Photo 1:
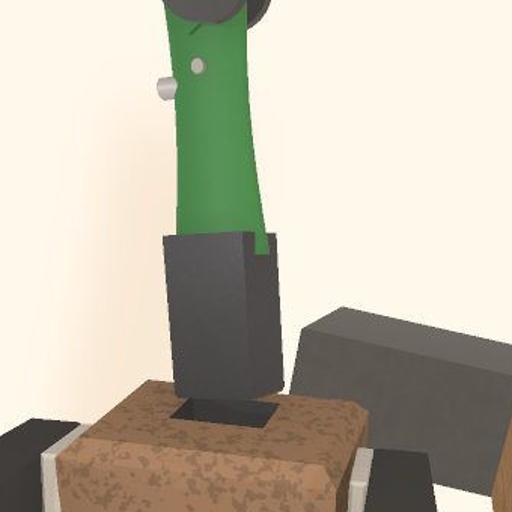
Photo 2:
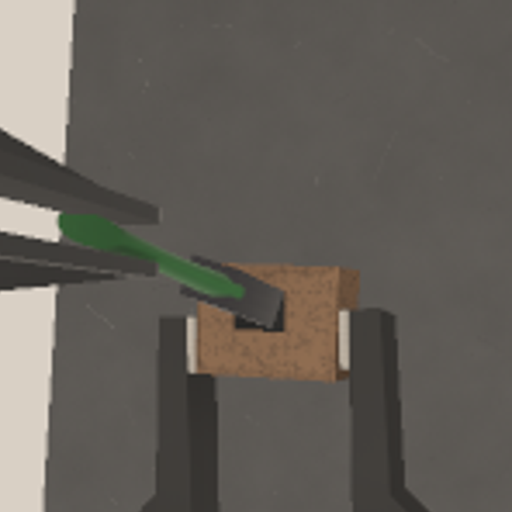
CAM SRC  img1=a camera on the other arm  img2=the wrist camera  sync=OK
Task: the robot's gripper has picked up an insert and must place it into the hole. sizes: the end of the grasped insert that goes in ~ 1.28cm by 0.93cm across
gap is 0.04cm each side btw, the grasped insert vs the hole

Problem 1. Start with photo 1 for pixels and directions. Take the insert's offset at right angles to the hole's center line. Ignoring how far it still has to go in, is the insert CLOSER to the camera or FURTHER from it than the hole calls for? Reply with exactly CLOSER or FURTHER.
FURTHER
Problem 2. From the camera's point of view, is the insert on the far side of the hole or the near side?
The far side
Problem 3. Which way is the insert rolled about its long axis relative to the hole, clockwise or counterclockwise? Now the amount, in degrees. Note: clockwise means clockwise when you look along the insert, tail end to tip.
15 degrees clockwise
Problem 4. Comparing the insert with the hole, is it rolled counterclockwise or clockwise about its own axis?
clockwise
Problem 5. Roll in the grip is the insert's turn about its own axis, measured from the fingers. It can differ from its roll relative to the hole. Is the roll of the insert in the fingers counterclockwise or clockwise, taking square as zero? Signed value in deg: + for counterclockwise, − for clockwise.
-14
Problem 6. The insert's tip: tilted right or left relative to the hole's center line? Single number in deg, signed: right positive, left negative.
3
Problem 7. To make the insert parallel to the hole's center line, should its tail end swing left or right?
right
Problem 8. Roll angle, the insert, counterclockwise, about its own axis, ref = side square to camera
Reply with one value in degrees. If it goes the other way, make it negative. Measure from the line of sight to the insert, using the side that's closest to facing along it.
-33
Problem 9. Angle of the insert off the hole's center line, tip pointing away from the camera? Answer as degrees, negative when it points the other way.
-12
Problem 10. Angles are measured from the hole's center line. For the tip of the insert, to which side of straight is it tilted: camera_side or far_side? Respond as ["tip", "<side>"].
["tip", "camera_side"]
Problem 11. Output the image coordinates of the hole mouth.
(226, 410)
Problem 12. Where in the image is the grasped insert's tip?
(230, 394)
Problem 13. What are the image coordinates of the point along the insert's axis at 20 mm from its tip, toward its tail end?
(221, 254)
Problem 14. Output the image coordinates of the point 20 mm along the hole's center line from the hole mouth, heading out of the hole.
(225, 272)
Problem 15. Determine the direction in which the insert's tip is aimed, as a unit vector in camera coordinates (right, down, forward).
[0.03, 0.98, 0.19]
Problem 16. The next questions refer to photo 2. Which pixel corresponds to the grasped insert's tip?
(257, 302)
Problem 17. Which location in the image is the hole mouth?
(259, 310)
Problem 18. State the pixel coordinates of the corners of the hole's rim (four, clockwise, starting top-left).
(233, 289), (285, 291), (284, 332), (233, 329)
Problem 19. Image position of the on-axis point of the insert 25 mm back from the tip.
(203, 279)
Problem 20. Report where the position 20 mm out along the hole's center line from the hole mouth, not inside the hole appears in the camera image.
(227, 310)
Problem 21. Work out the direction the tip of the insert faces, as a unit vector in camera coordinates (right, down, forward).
[0.34, 0.07, 0.94]
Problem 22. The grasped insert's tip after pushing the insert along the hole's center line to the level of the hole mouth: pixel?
(259, 302)
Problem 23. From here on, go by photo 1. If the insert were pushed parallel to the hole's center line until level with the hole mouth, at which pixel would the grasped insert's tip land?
(230, 405)
